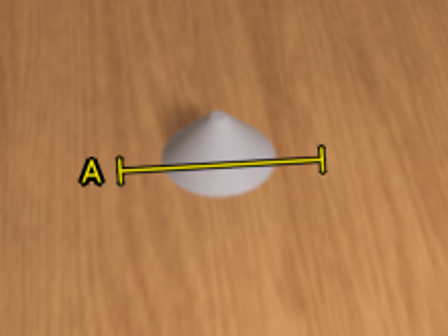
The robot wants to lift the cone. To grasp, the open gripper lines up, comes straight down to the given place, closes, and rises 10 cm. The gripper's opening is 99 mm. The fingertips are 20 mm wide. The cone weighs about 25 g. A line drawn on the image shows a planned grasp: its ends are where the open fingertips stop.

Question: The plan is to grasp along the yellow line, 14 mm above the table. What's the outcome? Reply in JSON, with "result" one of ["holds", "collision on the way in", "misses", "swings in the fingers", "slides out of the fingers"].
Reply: {"result": "slides out of the fingers"}
